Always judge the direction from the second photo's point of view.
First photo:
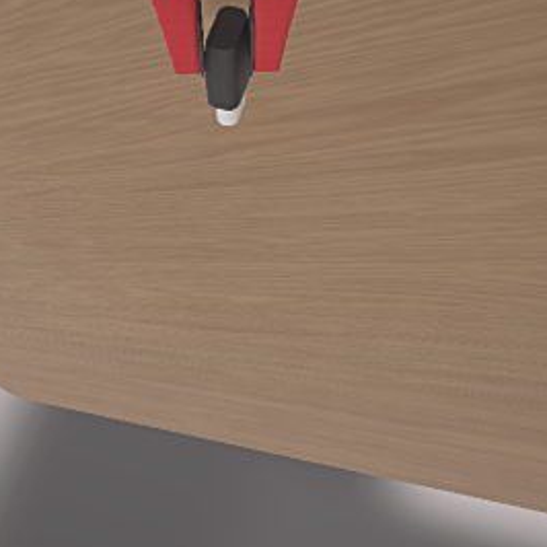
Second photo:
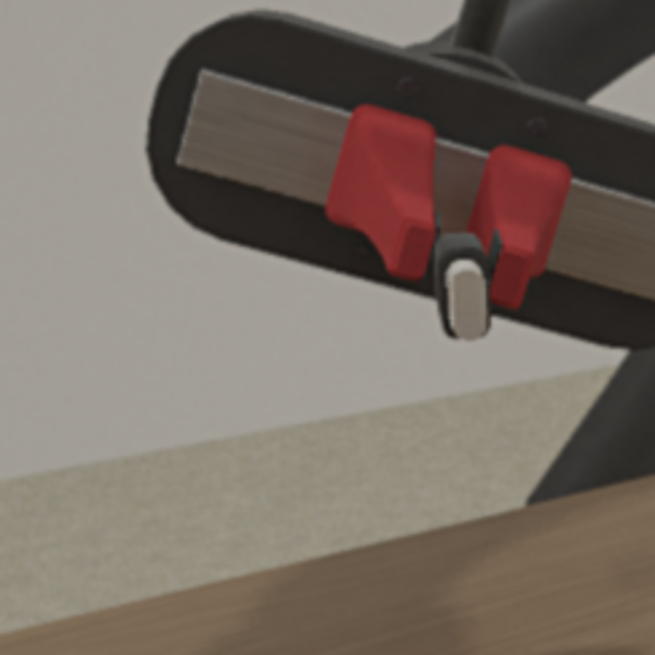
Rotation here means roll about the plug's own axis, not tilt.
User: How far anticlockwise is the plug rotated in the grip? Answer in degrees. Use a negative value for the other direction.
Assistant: 19

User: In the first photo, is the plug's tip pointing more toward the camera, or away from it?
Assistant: Away
